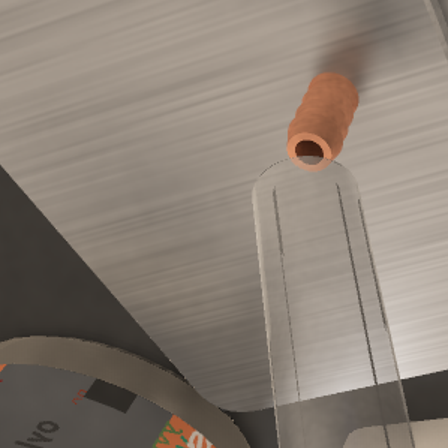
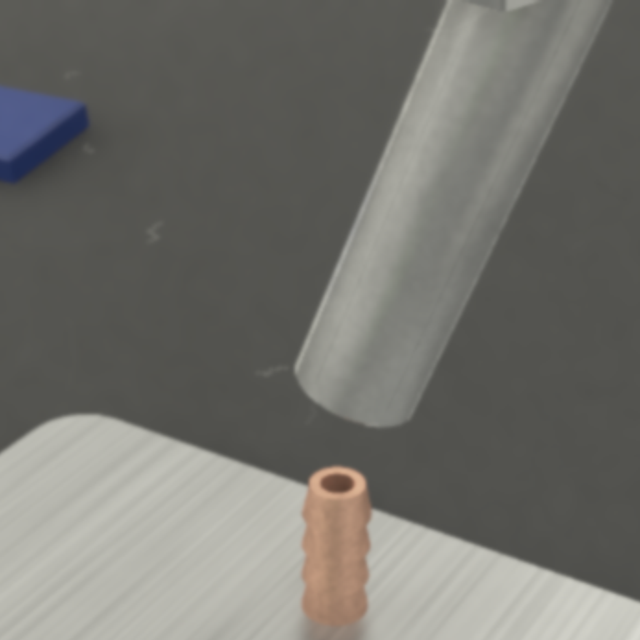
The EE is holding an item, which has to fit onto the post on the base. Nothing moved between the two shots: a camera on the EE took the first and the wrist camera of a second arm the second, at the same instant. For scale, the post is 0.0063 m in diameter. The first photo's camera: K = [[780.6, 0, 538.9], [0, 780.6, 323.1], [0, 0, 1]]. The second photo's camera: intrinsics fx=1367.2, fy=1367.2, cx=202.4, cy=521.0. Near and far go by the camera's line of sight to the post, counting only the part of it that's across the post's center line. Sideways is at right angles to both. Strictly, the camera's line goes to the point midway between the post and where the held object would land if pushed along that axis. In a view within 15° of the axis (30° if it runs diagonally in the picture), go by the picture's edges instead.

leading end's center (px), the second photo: (352, 391)
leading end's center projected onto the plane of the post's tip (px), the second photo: (350, 475)
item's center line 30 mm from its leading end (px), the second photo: (504, 55)
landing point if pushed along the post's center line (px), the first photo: (323, 151)
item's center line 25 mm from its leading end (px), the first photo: (338, 392)
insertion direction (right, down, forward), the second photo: [0.04, 0.81, 0.59]
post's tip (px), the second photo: (337, 483)
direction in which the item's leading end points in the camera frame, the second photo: [-0.31, 0.77, 0.55]
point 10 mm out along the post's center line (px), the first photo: (288, 201)

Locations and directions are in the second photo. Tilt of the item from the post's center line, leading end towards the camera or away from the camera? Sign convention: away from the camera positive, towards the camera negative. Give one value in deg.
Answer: -2.7

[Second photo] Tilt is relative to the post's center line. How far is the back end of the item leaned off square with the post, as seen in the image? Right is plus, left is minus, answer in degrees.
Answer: 20.2°

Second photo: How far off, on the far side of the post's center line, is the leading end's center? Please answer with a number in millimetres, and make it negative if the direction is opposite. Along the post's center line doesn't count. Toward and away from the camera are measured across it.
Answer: 1.2

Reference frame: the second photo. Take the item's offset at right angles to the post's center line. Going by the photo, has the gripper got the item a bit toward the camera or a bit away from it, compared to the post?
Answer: A bit away from the camera, 1.2 mm.
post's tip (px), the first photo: (309, 152)

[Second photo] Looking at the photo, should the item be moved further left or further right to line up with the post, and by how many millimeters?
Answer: Further left, 1.1 mm

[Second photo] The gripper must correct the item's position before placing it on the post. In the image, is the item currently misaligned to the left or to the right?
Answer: To the right
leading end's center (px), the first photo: (306, 194)

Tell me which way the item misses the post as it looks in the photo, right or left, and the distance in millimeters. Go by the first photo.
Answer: Right, 1.4 millimeters

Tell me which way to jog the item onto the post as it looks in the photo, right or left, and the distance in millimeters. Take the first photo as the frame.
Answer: Left, 1.4 millimeters
